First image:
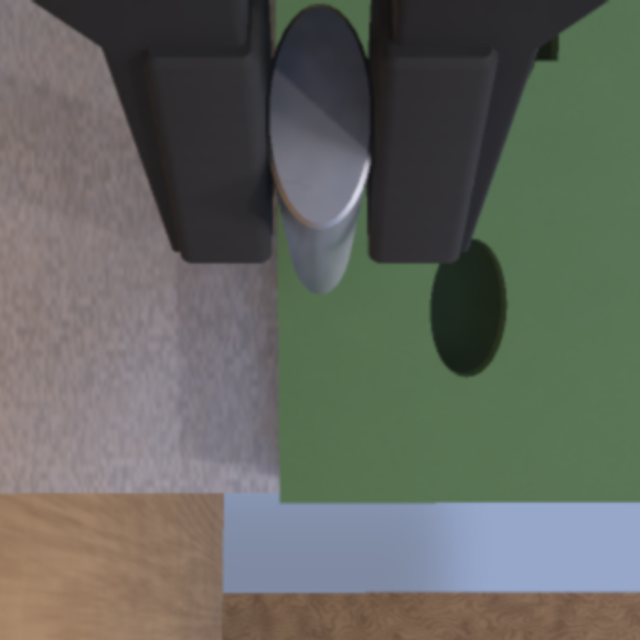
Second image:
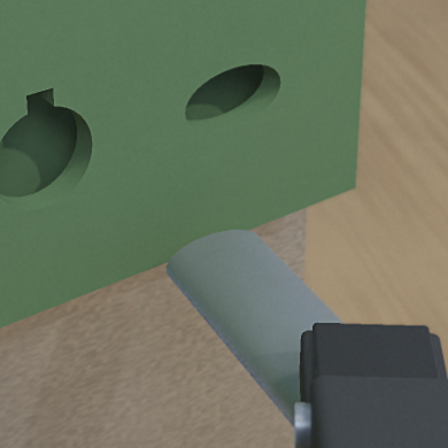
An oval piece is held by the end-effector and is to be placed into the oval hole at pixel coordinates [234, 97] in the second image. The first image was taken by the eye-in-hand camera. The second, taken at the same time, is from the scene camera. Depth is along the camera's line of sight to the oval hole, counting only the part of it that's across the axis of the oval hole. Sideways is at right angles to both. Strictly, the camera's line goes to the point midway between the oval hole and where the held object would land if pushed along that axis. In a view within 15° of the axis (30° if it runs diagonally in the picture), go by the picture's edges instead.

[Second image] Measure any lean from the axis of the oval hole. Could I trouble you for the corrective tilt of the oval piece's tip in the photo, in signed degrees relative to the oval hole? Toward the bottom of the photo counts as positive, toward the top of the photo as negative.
+6°

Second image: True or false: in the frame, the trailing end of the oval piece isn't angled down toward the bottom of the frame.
False

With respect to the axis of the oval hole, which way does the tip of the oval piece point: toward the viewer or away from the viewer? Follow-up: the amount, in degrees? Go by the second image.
away, 6°

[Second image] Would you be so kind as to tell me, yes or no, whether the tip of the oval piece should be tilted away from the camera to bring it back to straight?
No

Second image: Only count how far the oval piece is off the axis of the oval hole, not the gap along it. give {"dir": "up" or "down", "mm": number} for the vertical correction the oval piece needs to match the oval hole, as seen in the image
{"dir": "up", "mm": 22.2}

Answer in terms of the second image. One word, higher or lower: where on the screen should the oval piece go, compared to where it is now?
higher

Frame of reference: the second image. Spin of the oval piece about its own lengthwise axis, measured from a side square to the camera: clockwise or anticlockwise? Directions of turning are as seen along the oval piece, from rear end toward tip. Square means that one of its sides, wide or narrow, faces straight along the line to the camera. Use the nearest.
clockwise
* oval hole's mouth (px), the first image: (468, 308)
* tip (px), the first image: (320, 228)
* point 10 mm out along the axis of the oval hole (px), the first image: (479, 313)
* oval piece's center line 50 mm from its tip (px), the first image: (320, 133)
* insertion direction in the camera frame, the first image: [-0.01, -0.20, 0.98]
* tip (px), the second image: (212, 254)
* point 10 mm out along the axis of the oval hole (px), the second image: (272, 121)
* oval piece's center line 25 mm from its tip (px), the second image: (293, 343)
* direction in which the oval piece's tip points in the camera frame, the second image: [-0.47, -0.36, 0.81]
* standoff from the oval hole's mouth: 9.4 mm
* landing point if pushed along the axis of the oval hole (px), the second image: (179, 227)
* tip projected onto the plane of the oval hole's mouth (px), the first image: (319, 229)

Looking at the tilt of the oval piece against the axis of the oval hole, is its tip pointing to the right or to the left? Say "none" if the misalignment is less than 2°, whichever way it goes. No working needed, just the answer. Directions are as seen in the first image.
none

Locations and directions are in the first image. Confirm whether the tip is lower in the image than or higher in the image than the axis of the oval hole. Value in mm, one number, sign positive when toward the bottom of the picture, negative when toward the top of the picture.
-10.7

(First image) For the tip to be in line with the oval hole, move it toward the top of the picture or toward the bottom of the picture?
down
